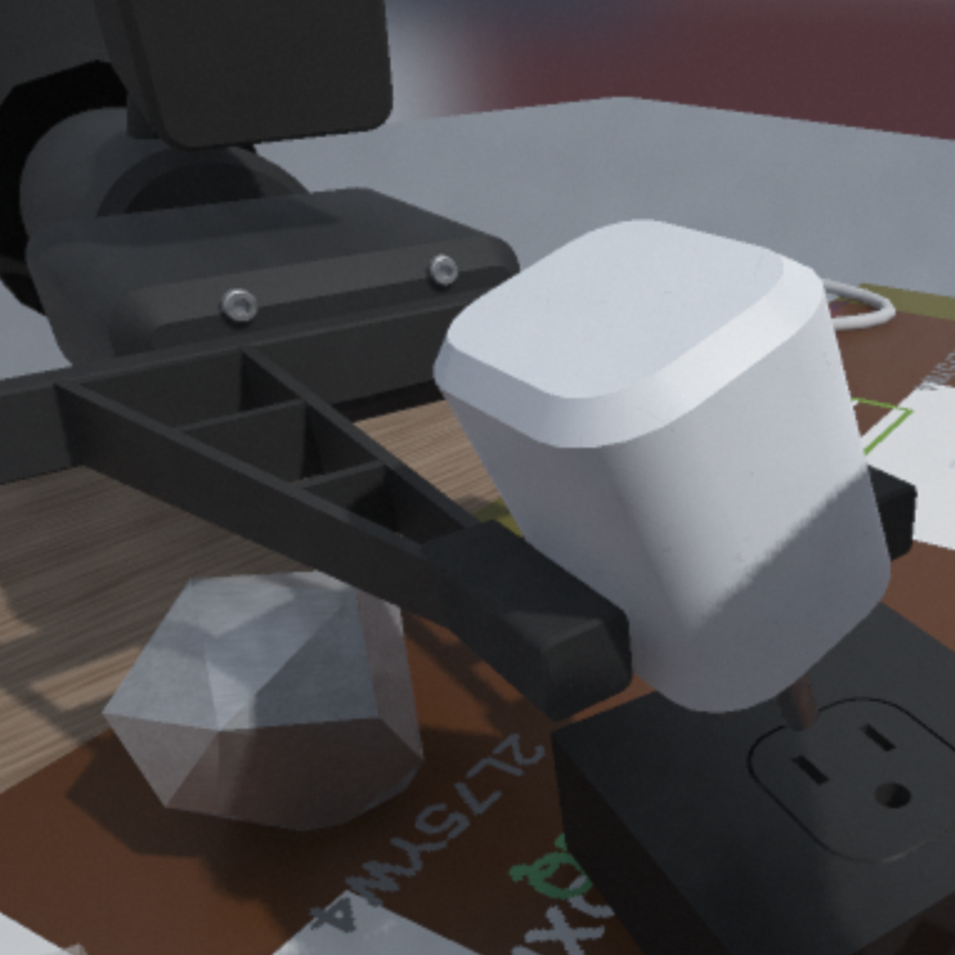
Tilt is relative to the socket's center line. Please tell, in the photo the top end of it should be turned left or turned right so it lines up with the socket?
right
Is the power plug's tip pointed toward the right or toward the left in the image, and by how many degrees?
Toward the right, 15°
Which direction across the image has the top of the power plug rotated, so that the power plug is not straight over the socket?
Left
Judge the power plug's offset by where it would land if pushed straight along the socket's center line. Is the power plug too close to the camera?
Yes.
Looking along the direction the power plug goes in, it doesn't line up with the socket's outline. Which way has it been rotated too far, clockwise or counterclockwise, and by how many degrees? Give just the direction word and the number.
counterclockwise 7
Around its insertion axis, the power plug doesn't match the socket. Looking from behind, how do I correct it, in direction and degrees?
Clockwise by 7°
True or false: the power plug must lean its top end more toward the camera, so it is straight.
False
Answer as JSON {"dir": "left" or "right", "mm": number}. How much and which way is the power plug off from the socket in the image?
{"dir": "left", "mm": 13.5}
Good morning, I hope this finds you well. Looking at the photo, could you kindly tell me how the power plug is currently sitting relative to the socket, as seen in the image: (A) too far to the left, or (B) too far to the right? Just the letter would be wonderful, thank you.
A
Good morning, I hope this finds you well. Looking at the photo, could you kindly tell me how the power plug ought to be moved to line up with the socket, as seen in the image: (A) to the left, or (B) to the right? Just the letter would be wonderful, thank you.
B
